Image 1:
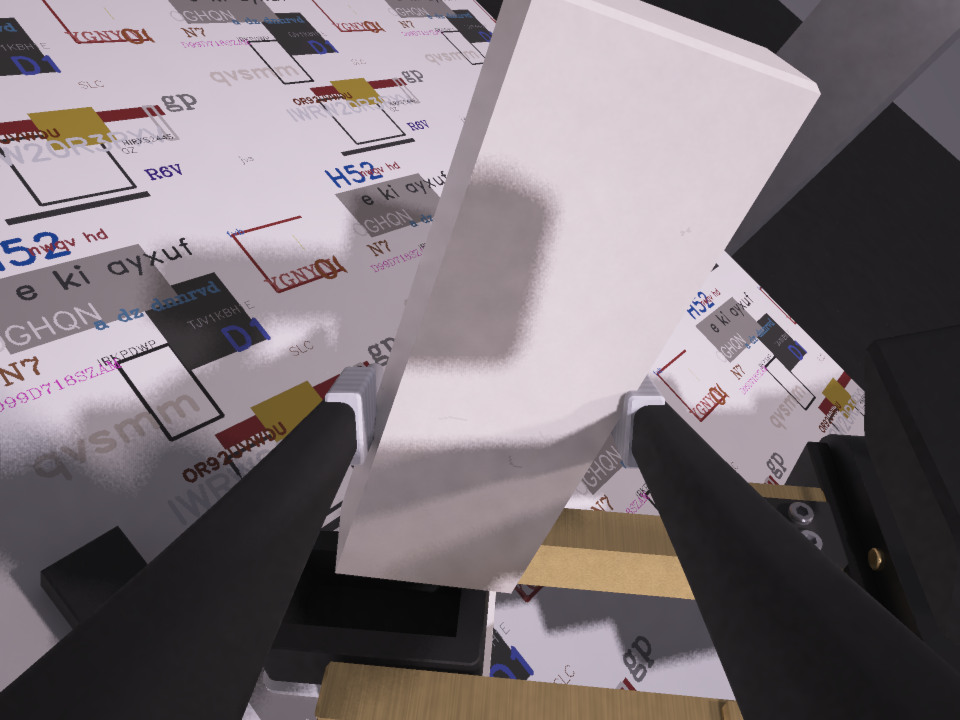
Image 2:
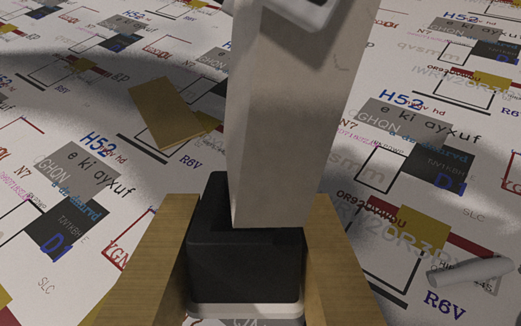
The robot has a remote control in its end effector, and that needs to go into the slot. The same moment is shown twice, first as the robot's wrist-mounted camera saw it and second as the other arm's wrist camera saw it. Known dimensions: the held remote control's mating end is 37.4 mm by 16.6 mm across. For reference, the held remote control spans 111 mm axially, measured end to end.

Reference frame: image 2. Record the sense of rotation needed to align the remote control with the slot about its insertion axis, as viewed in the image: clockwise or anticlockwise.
clockwise
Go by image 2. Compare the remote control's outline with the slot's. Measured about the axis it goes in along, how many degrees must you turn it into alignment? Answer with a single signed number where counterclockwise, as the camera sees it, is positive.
-9.1 degrees
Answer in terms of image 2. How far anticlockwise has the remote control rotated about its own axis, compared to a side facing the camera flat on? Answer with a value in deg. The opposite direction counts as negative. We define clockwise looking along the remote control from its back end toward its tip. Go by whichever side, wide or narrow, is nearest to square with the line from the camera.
14.5
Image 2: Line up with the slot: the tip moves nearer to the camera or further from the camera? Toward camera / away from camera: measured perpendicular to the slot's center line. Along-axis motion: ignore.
further
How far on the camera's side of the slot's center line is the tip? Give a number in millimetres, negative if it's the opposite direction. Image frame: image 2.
11.7
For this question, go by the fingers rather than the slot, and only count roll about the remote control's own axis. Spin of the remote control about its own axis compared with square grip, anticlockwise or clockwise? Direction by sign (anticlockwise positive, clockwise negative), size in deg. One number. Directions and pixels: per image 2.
6.2
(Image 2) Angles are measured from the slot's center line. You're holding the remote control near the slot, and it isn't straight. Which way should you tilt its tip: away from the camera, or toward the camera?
toward
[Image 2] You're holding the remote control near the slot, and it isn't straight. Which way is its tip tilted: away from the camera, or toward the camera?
away
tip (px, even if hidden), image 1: [424, 551]
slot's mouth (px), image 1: [374, 590]
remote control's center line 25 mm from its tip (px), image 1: [459, 475]
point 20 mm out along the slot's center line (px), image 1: [363, 543]
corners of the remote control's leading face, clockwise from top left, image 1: [343, 512], [498, 533], [505, 591], [338, 572]
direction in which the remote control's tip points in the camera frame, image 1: [-0.32, 0.75, 0.58]
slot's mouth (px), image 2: [246, 198]
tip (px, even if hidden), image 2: [257, 175]
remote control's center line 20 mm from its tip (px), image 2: [269, 110]
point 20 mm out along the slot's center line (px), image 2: [246, 137]
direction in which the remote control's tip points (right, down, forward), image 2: [-0.13, 0.77, 0.62]
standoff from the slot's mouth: 12.6 mm
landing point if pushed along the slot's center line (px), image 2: [257, 216]
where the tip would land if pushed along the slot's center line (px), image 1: [427, 580]
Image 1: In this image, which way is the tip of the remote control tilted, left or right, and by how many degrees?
Left, 20.1 degrees
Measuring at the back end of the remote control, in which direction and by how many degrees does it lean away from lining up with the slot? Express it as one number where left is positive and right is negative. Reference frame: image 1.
-20.1°
